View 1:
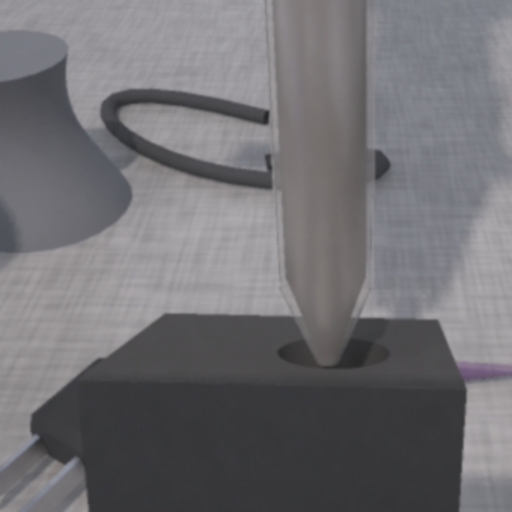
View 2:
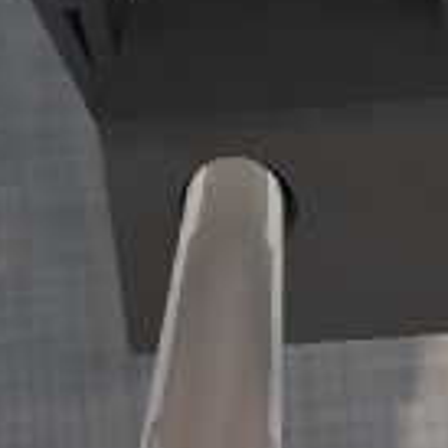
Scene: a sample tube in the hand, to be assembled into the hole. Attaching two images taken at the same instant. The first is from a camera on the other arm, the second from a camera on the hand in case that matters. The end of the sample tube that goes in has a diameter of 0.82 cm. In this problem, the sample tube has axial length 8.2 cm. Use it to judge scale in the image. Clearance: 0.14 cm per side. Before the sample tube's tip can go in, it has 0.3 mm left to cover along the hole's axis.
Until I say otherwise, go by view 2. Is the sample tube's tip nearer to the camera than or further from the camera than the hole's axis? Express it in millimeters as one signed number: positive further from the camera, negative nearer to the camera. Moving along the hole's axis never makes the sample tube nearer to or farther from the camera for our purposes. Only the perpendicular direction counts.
-4
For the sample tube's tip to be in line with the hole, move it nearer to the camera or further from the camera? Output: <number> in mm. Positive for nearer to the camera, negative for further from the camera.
-4
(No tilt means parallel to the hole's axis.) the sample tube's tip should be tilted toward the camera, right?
yes
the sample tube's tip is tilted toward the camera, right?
no
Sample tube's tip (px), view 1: (327, 361)
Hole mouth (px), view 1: (334, 352)
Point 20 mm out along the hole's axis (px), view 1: (336, 138)
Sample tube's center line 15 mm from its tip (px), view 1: (324, 197)
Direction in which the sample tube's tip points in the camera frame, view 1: [0.00, 0.92, 0.39]
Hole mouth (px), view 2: (237, 211)
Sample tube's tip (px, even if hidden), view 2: (237, 173)
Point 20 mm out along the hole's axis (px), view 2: (227, 337)
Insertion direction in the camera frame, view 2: [-0.03, -0.39, 0.92]
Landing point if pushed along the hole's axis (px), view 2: (237, 171)
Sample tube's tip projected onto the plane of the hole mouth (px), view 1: (327, 364)
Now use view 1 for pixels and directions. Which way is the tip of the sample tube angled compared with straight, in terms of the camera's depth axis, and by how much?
Away from the camera, 8°
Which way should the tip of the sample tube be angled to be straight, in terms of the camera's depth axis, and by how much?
Toward the camera, 8°
